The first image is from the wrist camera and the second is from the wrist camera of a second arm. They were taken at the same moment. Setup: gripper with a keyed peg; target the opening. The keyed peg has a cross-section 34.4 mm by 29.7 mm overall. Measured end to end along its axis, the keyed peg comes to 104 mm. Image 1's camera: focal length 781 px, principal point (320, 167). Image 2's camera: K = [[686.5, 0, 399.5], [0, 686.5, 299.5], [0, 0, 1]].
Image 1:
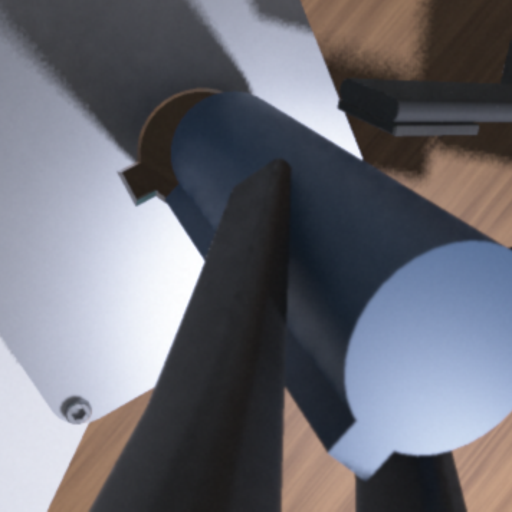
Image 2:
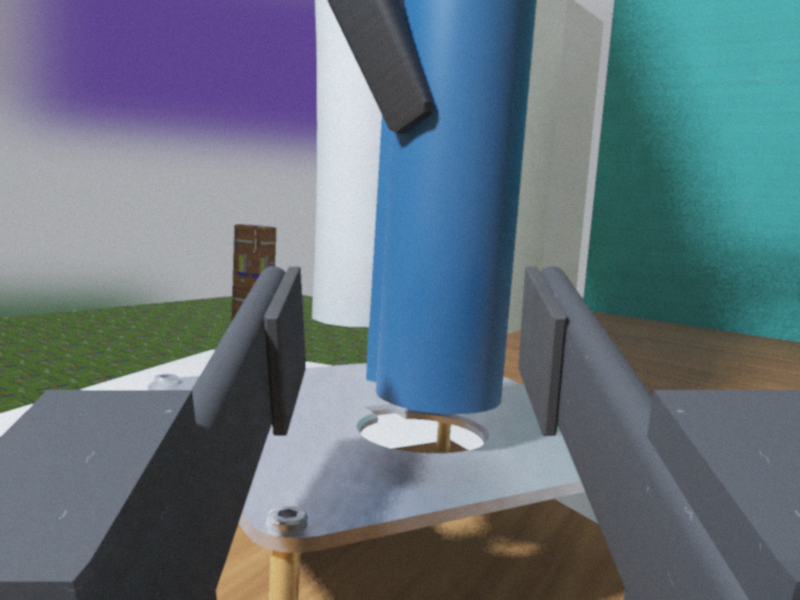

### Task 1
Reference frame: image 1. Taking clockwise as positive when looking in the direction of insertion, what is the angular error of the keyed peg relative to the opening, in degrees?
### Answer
-20°
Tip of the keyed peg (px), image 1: (231, 150)
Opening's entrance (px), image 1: (201, 151)
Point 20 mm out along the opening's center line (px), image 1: (221, 172)
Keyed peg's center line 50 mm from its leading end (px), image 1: (302, 215)
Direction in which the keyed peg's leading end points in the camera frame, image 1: [-0.37, -0.26, 0.89]
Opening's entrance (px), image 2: (422, 429)
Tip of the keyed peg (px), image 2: (438, 394)
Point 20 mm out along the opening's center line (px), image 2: (428, 349)
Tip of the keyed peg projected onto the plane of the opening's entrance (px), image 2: (435, 436)
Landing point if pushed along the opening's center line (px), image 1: (220, 141)
